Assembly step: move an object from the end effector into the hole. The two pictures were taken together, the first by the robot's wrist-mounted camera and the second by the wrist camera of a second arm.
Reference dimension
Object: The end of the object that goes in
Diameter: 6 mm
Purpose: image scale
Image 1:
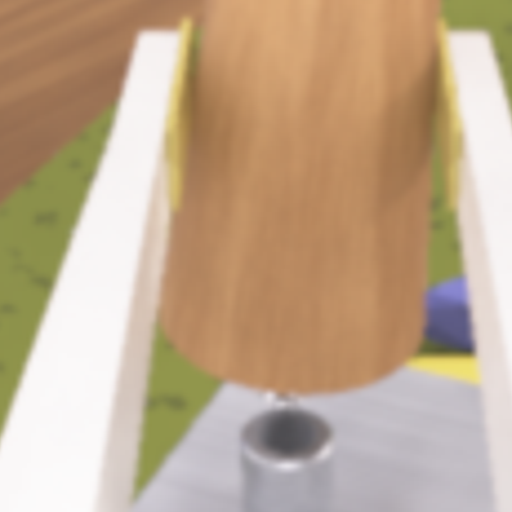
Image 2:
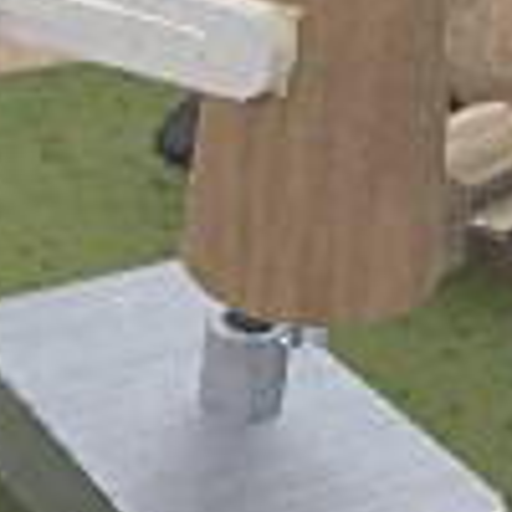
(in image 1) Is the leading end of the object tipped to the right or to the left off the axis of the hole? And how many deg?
left, 5°
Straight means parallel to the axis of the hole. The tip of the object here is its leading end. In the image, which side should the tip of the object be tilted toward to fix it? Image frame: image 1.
Right
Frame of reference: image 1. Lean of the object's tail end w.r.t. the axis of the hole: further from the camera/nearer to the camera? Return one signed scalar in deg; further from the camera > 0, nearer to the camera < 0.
0
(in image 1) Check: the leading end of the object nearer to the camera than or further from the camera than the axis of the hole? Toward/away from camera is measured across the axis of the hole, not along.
further
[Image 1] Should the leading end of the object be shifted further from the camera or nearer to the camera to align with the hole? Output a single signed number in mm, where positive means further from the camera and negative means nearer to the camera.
-7
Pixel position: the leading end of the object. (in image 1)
[282, 392]
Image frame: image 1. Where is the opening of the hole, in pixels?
[287, 434]
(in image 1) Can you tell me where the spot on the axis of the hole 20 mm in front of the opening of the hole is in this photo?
[285, 294]
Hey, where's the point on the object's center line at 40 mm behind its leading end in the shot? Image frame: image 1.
[314, 98]
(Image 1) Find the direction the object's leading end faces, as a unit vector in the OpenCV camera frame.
[-0.09, 0.88, 0.46]
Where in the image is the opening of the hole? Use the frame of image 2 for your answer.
[249, 320]
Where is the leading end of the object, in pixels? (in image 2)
[302, 336]
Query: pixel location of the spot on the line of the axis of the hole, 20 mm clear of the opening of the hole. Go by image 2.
[268, 176]
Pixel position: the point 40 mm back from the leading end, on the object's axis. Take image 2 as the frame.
[328, 39]
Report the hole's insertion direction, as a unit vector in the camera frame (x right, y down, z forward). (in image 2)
[-0.03, 0.86, 0.51]
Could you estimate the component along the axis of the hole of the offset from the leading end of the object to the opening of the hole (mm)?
0 mm
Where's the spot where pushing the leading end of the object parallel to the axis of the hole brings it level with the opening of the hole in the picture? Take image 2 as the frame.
[302, 339]
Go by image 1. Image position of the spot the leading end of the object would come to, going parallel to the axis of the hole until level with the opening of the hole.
[282, 395]
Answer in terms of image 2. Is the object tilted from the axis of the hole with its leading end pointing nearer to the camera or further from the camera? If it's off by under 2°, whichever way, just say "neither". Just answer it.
further
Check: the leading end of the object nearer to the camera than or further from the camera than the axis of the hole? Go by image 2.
nearer
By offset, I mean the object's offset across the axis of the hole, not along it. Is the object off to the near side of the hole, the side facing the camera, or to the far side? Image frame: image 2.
near
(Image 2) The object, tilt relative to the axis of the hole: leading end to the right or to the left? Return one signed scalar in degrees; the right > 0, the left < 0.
3
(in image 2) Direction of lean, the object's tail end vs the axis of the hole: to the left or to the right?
left
